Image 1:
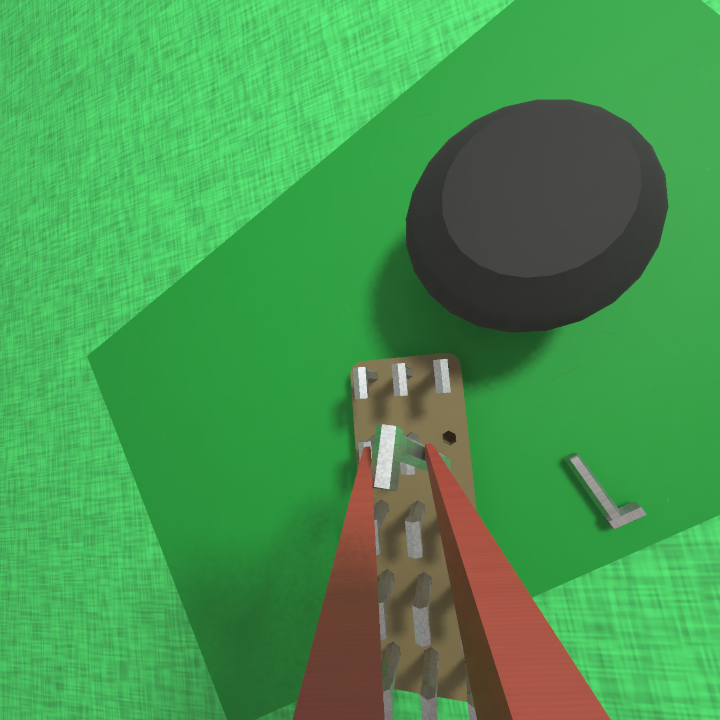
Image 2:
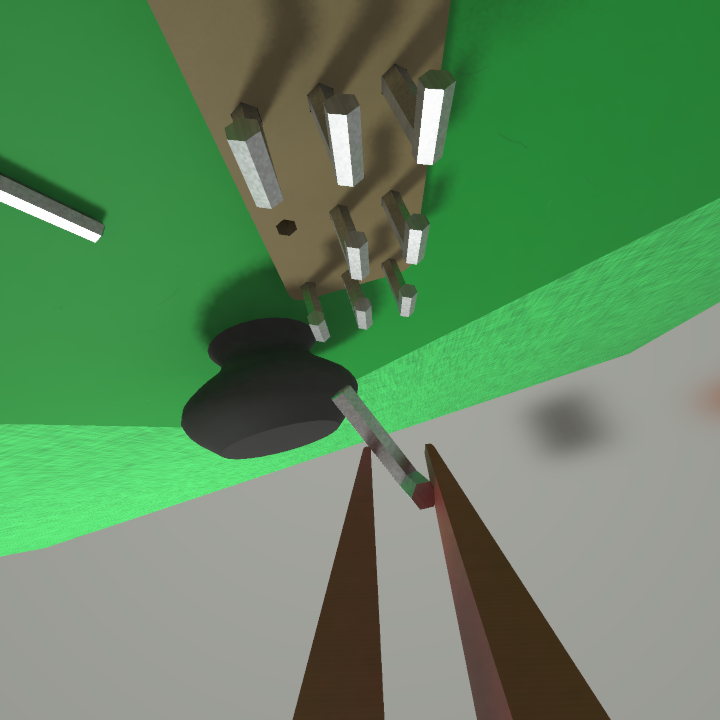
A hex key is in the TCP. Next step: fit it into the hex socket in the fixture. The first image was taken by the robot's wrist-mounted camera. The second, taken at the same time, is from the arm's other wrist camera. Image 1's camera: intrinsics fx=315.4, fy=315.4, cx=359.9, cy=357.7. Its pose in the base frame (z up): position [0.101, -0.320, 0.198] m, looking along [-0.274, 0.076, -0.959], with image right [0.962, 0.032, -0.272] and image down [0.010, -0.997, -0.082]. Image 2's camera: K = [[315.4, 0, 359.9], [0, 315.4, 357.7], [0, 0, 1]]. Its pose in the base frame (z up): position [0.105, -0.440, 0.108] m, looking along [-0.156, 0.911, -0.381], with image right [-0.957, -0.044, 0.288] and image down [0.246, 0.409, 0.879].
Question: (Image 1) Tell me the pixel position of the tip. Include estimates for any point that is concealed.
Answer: [441, 465]
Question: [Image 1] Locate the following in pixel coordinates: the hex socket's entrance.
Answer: [449, 437]
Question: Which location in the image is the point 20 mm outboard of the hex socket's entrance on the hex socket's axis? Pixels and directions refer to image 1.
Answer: [449, 444]
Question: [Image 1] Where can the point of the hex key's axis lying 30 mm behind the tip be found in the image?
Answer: [397, 446]
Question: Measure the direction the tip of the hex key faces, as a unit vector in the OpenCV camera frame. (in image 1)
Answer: [0.60, 0.42, 0.68]
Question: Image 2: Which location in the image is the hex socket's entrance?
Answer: [286, 227]
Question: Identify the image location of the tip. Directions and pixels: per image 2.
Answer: [339, 391]
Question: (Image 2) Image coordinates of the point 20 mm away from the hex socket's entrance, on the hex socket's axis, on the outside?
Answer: [297, 268]
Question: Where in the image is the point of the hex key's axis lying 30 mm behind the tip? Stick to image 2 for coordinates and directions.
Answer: [399, 467]
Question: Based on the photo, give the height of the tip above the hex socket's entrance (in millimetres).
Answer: 68.2 mm
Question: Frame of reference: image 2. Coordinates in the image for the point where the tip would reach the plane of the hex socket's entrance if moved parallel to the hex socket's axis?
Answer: [293, 228]
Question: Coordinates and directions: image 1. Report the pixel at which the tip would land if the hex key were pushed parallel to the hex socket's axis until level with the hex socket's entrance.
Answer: [444, 435]
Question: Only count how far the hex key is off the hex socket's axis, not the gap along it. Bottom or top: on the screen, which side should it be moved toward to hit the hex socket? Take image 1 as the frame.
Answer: bottom
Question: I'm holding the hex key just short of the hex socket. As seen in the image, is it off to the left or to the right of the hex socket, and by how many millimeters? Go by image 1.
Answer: To the left, 2.4 mm
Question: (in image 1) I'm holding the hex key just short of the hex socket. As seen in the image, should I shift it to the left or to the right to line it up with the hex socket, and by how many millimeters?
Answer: To the right, 2.4 mm
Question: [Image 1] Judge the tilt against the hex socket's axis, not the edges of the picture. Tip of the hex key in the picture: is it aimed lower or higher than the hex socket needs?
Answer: lower
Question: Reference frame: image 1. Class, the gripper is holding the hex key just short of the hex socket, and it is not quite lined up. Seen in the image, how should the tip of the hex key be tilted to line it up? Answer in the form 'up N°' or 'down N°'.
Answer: up 21°
